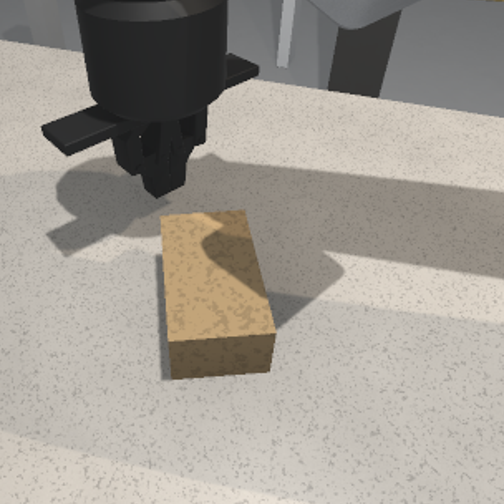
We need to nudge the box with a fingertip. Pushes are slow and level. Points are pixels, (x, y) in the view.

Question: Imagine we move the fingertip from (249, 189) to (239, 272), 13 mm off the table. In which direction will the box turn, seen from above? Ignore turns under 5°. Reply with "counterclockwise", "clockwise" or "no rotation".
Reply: clockwise
